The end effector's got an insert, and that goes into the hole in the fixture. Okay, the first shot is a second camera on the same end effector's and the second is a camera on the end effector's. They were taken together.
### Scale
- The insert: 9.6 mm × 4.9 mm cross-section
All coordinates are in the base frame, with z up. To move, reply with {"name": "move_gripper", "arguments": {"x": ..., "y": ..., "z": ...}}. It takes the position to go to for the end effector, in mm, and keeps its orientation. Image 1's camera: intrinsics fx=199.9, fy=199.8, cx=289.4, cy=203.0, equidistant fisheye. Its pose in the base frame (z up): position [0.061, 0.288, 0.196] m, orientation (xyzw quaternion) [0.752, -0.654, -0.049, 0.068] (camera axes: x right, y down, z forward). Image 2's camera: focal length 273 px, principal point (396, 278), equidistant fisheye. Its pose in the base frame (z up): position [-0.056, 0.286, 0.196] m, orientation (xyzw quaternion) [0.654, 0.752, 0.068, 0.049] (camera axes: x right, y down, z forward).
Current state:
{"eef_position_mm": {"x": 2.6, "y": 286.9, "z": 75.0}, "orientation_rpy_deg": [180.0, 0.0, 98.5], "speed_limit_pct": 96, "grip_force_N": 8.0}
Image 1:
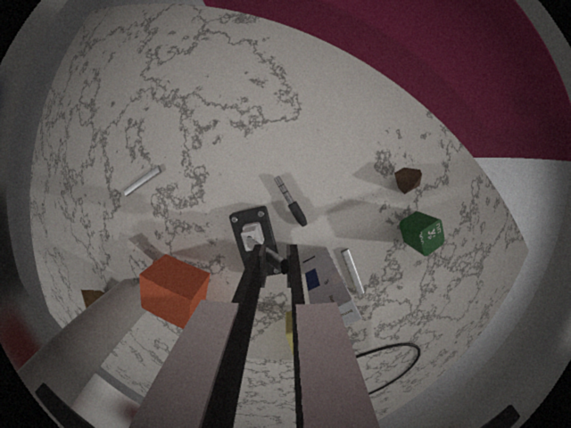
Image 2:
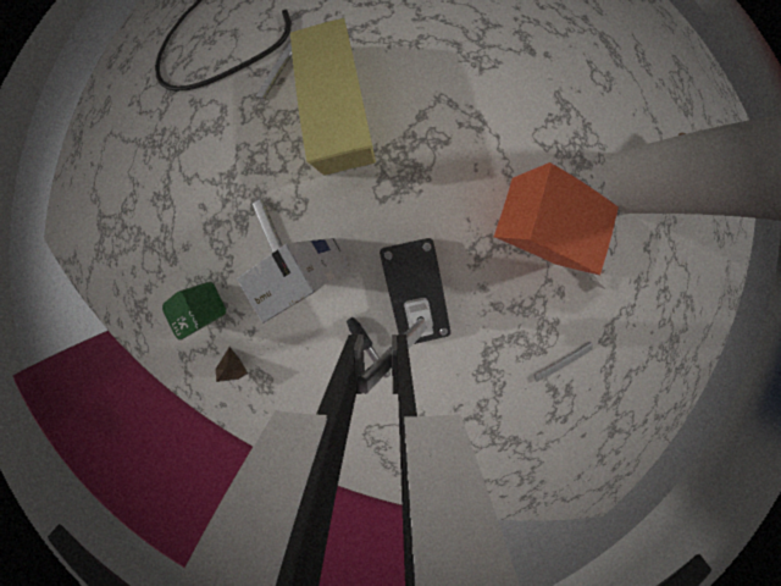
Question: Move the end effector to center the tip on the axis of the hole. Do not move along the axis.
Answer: {"name": "move_gripper", "arguments": {"x": 2.6, "y": 287.0, "z": 75.0}}
